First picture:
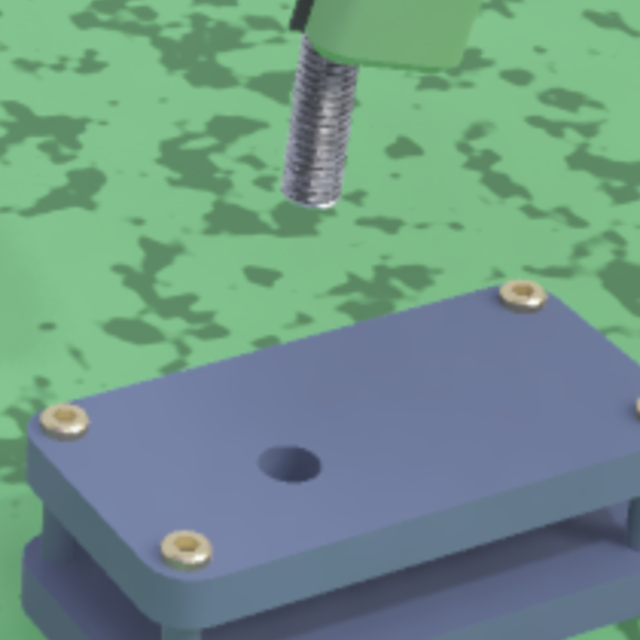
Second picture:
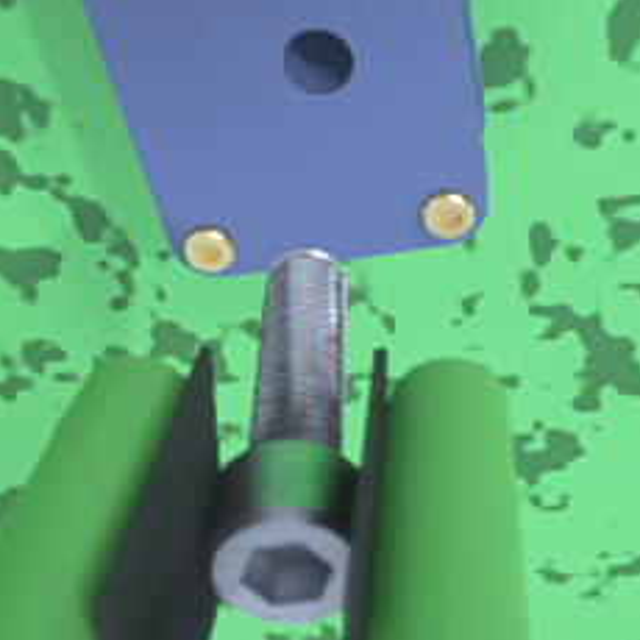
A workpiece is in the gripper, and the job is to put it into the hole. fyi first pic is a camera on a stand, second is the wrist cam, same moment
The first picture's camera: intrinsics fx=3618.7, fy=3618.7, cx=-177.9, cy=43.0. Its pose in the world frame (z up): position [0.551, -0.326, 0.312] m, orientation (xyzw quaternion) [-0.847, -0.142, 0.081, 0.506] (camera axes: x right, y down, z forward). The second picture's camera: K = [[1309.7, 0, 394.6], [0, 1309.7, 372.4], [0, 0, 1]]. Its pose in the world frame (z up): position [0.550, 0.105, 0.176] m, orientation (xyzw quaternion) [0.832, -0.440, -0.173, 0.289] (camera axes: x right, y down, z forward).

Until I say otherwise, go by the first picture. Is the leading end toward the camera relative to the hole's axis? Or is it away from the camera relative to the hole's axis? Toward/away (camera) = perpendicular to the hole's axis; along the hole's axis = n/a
toward

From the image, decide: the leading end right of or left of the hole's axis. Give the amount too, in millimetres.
0.2 mm left

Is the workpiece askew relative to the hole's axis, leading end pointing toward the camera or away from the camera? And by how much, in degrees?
2° away

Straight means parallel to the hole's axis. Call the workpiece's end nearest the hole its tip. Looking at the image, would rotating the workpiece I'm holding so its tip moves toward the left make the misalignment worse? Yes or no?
Yes

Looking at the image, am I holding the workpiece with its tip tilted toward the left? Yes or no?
Yes
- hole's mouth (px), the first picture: [289, 464]
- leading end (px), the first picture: [310, 193]
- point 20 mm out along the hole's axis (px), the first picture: [300, 339]
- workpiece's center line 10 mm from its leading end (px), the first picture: [319, 128]
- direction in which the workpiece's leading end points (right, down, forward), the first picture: [-0.05, 0.86, 0.51]
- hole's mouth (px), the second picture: [318, 62]
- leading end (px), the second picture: [306, 281]
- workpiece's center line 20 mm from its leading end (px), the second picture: [297, 414]
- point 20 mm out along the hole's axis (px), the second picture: [303, 144]
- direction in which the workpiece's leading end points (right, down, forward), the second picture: [-0.02, -0.61, 0.79]
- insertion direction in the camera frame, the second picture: [0.03, -0.63, 0.77]
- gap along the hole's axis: 44.0 mm
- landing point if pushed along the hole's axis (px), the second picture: [337, 72]
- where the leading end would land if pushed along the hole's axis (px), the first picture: [287, 475]
